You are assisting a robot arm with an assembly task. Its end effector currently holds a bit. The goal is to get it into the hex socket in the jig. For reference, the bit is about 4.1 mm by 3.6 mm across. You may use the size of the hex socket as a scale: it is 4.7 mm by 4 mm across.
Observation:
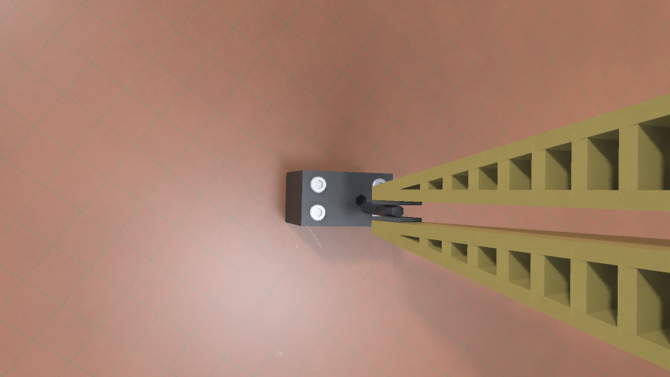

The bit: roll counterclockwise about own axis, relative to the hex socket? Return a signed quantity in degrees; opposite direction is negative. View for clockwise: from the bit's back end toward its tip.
1
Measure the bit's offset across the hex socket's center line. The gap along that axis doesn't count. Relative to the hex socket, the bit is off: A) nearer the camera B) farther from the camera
B
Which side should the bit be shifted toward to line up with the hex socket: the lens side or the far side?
the lens side
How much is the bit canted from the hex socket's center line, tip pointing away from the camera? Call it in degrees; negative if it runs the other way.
3
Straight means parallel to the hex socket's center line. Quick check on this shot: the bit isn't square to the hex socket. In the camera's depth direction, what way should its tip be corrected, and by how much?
Toward the camera, 3°
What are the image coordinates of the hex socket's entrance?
[361, 200]
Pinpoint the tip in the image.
[365, 207]
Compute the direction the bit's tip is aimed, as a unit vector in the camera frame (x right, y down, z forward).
[-0.26, 0.01, 0.97]
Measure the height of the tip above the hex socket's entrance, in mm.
1 mm
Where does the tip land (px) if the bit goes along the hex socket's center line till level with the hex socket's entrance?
[364, 207]
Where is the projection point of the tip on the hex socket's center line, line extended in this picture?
[362, 200]
